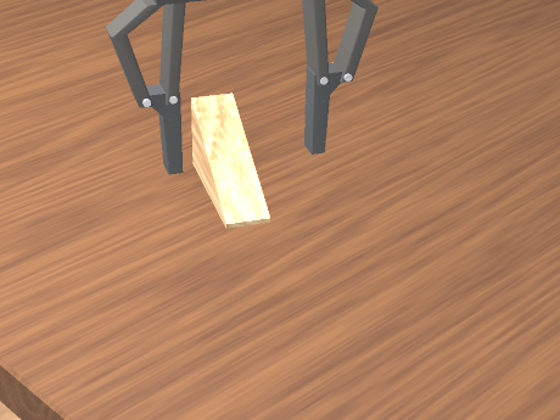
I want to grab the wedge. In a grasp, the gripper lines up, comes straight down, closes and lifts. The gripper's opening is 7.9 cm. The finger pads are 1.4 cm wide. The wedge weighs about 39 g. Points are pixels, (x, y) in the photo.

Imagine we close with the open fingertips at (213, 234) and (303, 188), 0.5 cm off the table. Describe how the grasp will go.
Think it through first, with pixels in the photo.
Way in: clear.
The fingers overlap it by 0.6 cm from their tips.
They meet a corner or a slope.
That's too steep for friction to hold.
Answer: It slips out of the fingers as they lift.
